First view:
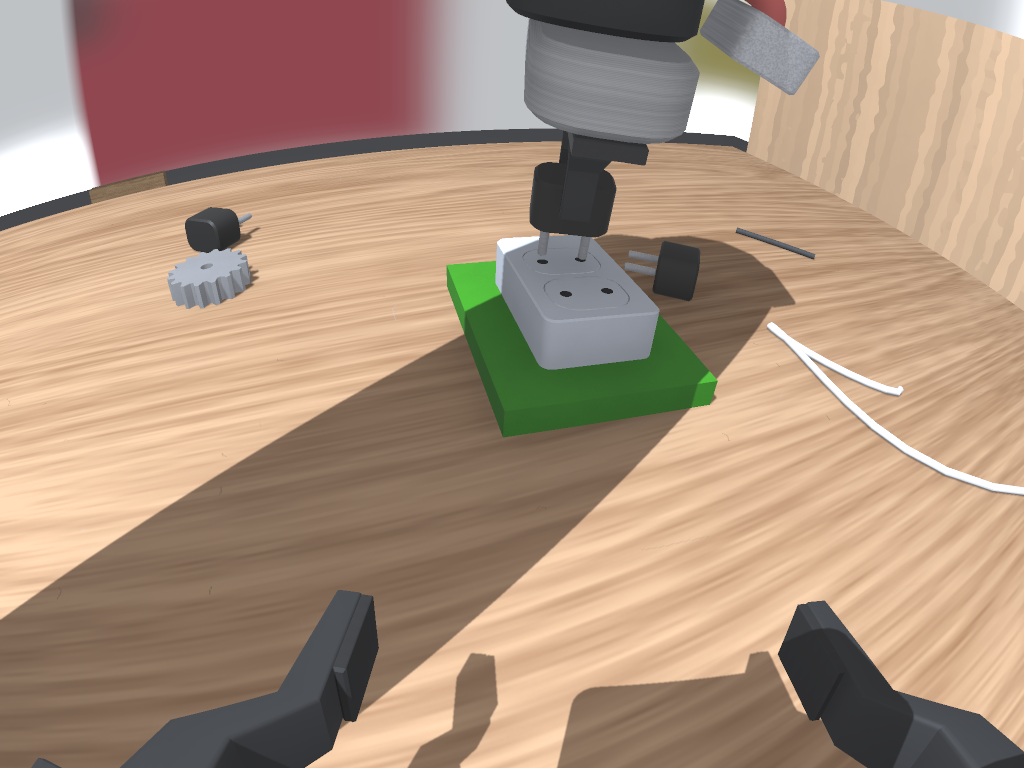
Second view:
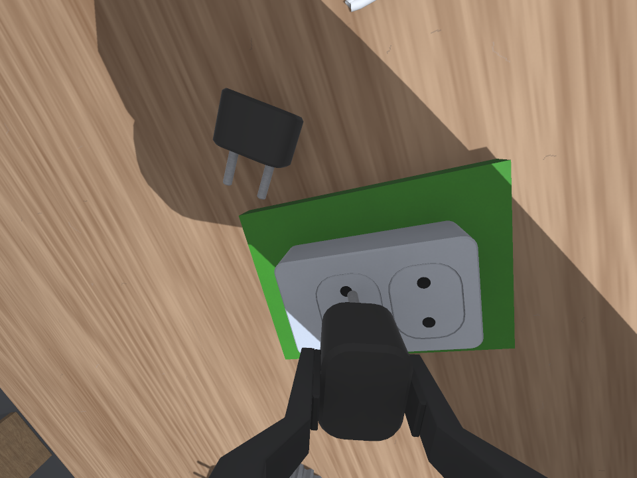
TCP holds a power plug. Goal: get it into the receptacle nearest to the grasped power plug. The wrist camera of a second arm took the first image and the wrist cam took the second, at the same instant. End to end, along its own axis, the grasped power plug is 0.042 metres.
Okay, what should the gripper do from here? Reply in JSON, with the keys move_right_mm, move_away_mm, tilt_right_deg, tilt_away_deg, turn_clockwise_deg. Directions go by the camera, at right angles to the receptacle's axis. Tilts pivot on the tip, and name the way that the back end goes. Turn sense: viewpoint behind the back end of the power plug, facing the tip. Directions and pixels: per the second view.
{"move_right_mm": -0.2, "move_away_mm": -0.1, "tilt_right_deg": -9, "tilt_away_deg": 3, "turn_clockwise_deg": -16}
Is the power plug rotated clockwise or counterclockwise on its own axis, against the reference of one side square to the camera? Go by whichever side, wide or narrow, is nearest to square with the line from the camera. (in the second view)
Clockwise
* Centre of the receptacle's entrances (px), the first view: (561, 260)
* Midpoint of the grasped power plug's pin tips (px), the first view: (561, 255)
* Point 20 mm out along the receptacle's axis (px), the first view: (565, 221)
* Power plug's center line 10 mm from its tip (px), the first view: (565, 237)
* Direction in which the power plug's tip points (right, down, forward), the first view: [-0.09, 0.68, 0.73]
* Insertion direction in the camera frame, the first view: [-0.05, 0.79, 0.61]
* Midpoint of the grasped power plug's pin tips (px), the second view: (350, 313)
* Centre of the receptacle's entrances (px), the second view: (350, 310)
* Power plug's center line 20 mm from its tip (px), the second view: (355, 345)
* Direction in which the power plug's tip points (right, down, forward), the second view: [0.02, -0.30, 0.95]
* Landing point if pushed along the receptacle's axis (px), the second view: (350, 310)
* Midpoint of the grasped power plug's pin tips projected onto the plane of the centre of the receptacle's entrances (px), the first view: (561, 260)
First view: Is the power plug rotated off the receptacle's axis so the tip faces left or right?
Left
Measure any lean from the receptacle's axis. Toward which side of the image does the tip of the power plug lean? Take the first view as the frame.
Left
